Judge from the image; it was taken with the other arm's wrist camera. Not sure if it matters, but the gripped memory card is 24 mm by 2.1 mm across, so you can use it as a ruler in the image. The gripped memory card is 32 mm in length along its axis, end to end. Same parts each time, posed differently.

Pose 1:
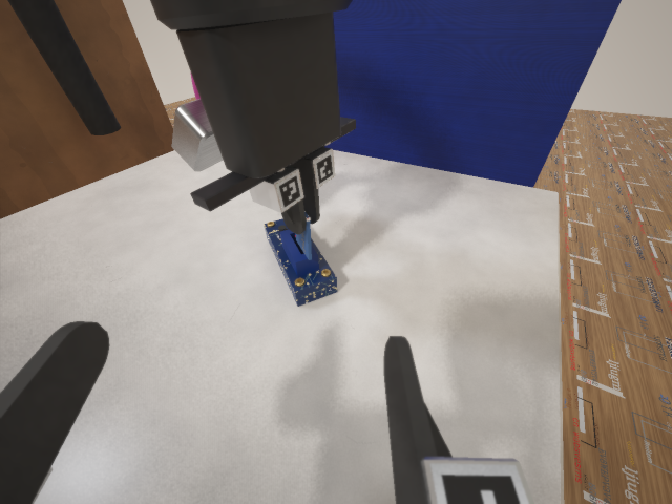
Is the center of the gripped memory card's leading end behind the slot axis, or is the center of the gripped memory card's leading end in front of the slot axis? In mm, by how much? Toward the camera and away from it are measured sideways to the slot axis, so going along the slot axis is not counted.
11.4 mm in front
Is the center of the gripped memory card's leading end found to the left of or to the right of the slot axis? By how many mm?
3.3 mm right
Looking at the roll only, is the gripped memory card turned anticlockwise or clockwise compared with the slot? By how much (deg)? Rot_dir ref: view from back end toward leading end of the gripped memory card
1 deg anticlockwise
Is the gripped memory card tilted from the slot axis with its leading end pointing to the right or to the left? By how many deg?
3 deg left

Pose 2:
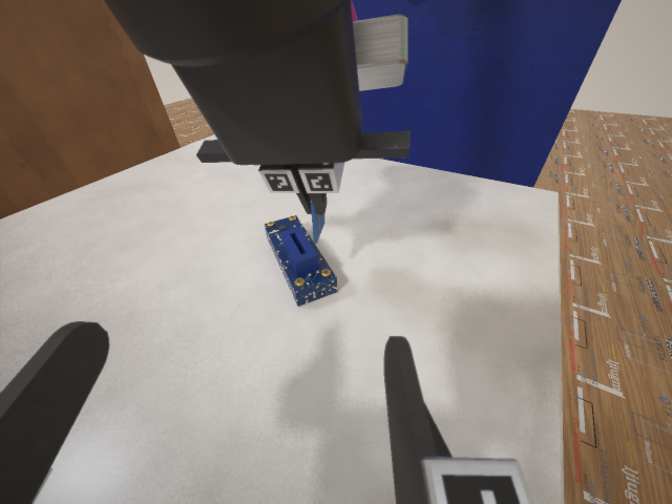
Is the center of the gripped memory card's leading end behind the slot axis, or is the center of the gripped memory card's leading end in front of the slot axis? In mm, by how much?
5.5 mm in front
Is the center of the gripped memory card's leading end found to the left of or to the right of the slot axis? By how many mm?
15.9 mm right
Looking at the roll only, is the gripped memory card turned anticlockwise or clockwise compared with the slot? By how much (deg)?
36 deg clockwise
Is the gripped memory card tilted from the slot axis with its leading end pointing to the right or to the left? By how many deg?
1 deg left
